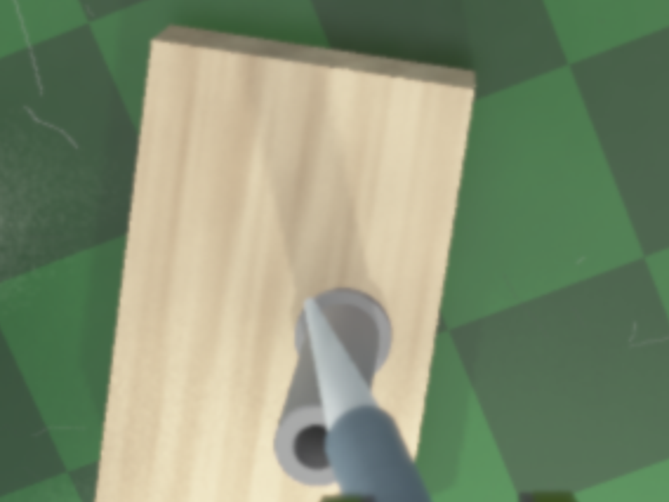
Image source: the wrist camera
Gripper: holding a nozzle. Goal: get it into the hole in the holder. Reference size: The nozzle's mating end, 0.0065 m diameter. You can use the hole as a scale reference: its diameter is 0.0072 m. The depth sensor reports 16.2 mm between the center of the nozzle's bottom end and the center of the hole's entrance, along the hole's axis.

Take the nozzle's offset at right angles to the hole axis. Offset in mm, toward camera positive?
28 mm
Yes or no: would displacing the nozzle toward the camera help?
No
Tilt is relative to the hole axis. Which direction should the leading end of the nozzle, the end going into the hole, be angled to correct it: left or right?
right
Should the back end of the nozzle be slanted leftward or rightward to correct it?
It should be slanted leftward.
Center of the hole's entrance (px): x=317, y=447
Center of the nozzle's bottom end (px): x=309, y=302
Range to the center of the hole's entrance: 20.8 cm
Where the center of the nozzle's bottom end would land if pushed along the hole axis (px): x=323, y=257
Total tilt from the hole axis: 16°
